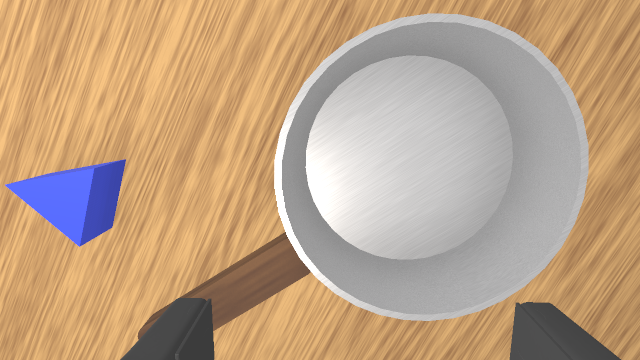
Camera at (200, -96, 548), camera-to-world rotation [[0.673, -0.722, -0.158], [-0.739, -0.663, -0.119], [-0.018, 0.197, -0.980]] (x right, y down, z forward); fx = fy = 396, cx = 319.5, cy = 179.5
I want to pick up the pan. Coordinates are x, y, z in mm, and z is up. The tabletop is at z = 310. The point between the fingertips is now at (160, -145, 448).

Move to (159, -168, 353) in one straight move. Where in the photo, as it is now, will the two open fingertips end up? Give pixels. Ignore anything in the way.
(296, 254) and (456, 255)

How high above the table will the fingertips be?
43 mm

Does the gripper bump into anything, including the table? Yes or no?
Yes
